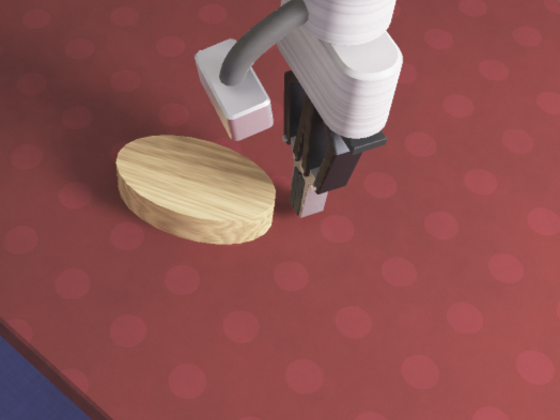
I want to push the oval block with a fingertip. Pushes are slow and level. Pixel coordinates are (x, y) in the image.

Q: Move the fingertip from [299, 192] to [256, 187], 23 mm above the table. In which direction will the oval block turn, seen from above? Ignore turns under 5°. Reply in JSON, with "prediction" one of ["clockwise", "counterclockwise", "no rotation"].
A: {"prediction": "no rotation"}
